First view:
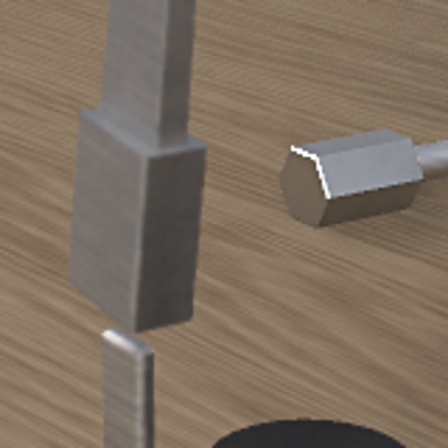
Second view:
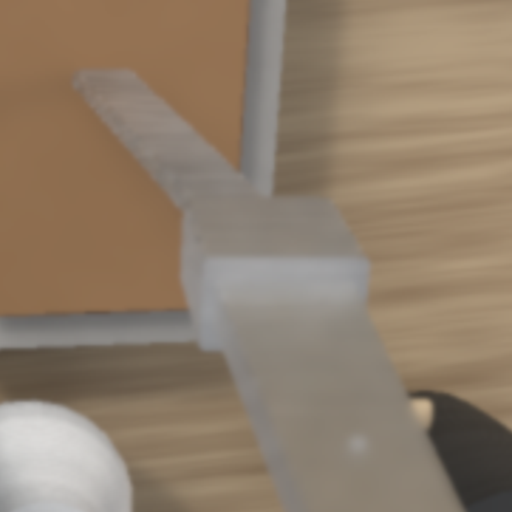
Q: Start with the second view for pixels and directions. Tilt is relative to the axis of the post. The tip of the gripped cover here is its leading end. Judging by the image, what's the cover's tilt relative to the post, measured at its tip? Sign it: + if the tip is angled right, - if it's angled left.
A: 8°

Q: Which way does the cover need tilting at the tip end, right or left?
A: Left

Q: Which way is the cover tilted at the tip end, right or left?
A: Right
